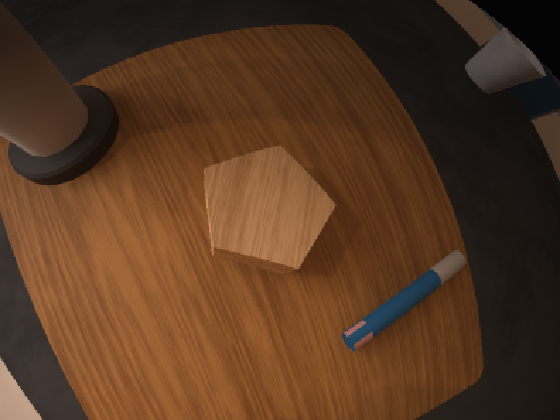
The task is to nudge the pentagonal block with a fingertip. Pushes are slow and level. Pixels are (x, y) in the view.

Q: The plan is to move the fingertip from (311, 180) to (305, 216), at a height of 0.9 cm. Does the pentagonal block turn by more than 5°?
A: Yes.

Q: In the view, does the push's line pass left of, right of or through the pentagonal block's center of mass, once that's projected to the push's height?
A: Right of it

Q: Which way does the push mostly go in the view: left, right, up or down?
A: down
